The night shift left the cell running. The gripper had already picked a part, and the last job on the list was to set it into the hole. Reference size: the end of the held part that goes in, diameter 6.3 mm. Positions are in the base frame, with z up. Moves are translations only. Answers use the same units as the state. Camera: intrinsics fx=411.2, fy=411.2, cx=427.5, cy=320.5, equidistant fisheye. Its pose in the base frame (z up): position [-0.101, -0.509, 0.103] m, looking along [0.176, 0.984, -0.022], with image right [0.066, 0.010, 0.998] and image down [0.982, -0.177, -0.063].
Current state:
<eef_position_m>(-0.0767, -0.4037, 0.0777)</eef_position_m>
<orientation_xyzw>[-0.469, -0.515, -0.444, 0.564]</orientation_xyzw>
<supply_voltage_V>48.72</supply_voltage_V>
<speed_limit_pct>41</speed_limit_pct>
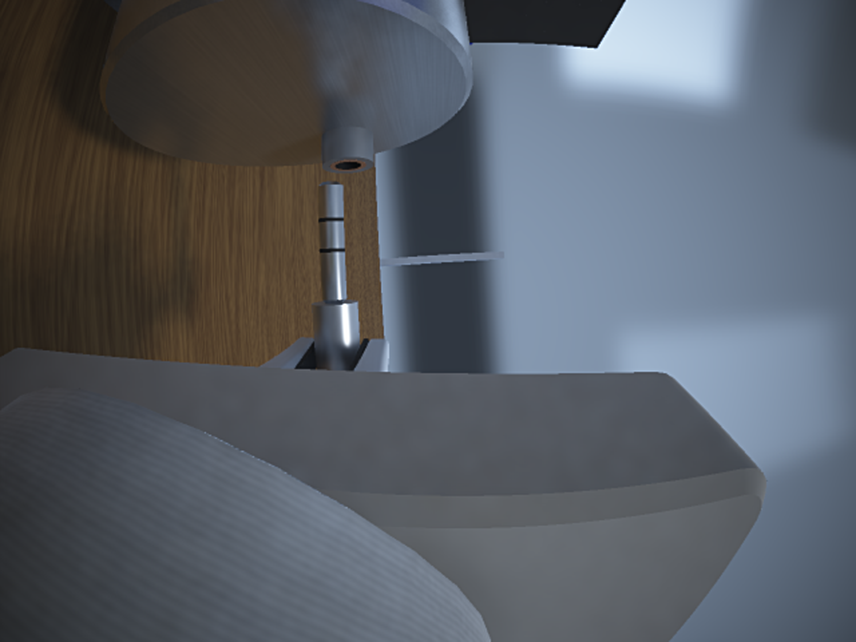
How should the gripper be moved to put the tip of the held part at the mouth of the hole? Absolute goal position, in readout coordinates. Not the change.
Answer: (-0.0808, -0.4025, 0.0822)
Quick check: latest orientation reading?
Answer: [-0.469, -0.515, -0.444, 0.564]
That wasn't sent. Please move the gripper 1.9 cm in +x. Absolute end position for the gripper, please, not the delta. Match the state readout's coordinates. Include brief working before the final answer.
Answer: Now at (-0.0767, -0.4037, 0.0777)
Move by (0.0190, 0.0000, 0.0000)
x: -0.0767 + 0.0190 = -0.0577
y: -0.4037 + 0.0000 = -0.4037
z: 0.0777 + 0.0000 = 0.0777
=> (-0.0577, -0.4037, 0.0777)
